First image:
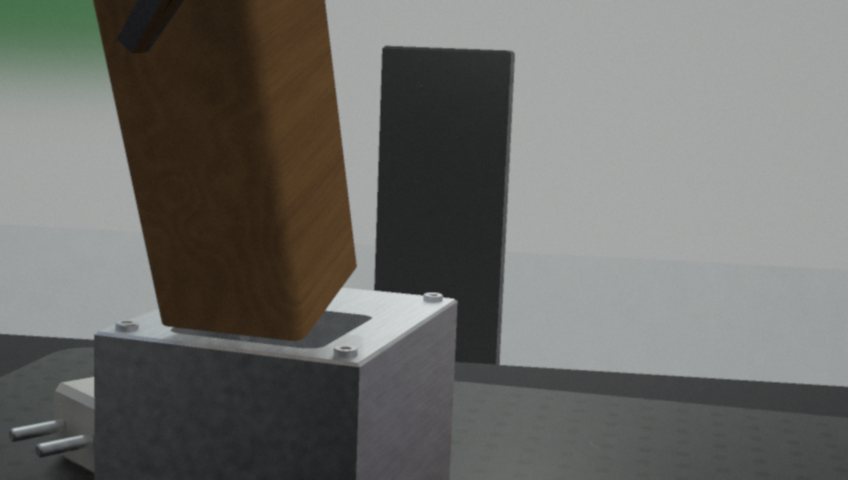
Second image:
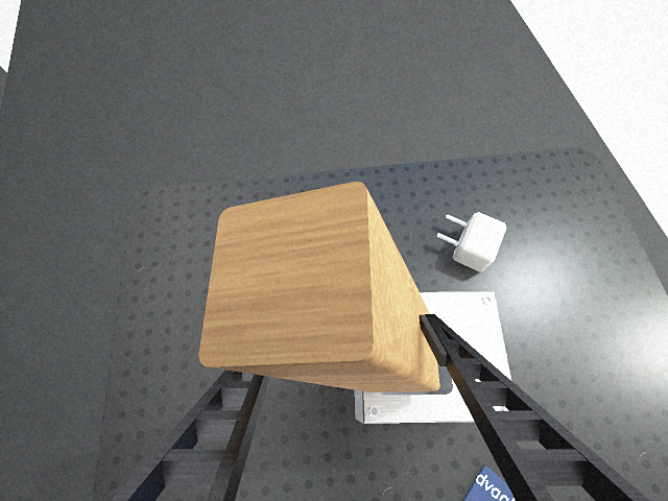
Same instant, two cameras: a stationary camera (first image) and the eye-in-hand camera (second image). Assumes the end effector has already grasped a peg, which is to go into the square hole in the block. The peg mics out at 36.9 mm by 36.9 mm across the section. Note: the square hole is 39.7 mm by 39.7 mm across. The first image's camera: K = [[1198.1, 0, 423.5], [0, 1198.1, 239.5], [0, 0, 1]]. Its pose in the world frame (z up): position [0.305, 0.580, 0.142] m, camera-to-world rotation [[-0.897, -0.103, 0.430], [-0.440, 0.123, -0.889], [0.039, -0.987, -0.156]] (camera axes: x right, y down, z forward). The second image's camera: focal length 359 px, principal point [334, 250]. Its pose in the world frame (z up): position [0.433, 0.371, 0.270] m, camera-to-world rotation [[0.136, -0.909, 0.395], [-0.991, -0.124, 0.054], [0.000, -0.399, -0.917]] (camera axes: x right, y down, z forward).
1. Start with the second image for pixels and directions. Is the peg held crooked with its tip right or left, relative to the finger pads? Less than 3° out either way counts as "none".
right
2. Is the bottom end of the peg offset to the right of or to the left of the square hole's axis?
left
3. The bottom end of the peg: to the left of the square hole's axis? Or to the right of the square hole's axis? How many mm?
left, 8.3 mm
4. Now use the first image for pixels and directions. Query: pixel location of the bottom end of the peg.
[262, 292]
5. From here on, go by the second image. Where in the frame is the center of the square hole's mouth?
[411, 354]
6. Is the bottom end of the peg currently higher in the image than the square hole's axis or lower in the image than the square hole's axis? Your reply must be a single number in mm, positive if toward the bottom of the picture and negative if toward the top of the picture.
0.3
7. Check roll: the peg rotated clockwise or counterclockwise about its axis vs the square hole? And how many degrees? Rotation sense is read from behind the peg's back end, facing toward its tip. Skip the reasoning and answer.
clockwise, 1°
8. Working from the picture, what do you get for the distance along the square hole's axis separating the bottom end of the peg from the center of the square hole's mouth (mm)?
9.3 mm
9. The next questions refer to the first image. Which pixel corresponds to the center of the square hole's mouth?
[275, 323]
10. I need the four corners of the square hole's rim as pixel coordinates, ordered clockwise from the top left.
[163, 331], [238, 301], [377, 316], [318, 350]
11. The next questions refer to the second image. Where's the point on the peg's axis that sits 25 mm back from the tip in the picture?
[387, 345]
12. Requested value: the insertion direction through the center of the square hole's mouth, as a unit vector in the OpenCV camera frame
[0.00, 0.40, 0.92]
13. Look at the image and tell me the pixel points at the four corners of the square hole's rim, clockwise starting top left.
[371, 317], [443, 316], [454, 394], [376, 395]
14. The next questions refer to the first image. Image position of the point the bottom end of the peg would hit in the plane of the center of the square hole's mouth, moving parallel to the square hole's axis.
[261, 330]
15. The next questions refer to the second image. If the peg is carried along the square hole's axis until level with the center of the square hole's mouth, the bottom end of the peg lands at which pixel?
[395, 355]
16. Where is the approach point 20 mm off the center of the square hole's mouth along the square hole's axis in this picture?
[419, 348]
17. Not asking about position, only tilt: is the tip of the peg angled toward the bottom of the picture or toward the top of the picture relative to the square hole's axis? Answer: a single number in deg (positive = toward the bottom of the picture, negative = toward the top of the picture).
0
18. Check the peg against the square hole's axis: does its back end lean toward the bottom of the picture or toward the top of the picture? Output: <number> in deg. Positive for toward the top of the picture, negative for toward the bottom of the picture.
0
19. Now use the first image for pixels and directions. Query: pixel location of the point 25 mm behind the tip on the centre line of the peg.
[246, 200]
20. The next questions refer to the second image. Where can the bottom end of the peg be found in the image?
[398, 352]
